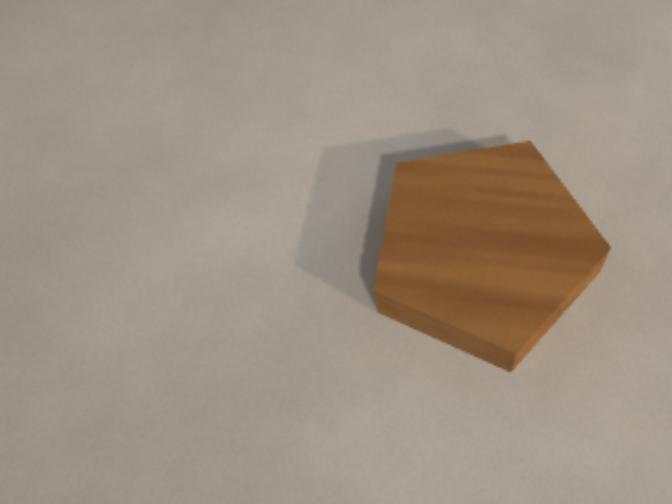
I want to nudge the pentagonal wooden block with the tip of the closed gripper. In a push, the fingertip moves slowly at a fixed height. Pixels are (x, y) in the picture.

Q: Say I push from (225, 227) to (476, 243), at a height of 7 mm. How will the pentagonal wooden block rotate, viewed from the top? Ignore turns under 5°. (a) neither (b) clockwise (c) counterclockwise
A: a
